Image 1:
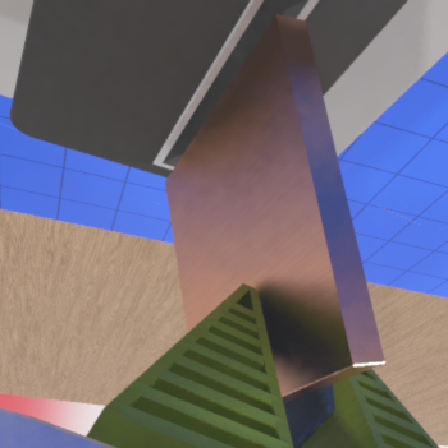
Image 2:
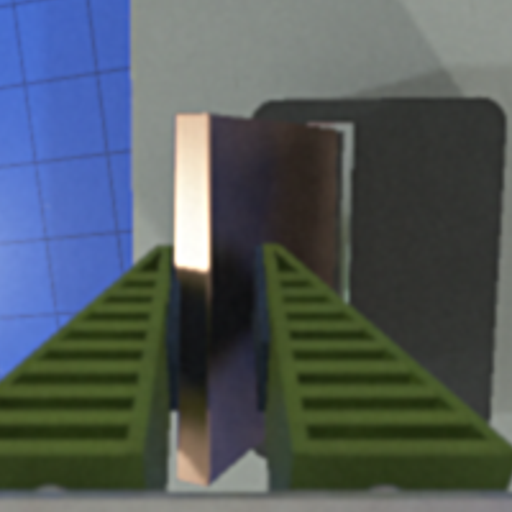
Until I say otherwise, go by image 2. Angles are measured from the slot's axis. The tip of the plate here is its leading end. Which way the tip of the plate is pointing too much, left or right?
It points too much to the right.
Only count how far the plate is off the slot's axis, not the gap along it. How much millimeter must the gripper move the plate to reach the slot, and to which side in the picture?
1 mm to the right
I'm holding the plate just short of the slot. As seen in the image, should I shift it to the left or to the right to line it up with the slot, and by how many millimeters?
To the right, 1 mm
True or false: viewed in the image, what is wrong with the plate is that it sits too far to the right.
False
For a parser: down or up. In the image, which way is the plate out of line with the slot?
up
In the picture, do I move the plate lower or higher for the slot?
Move it lower in the picture.
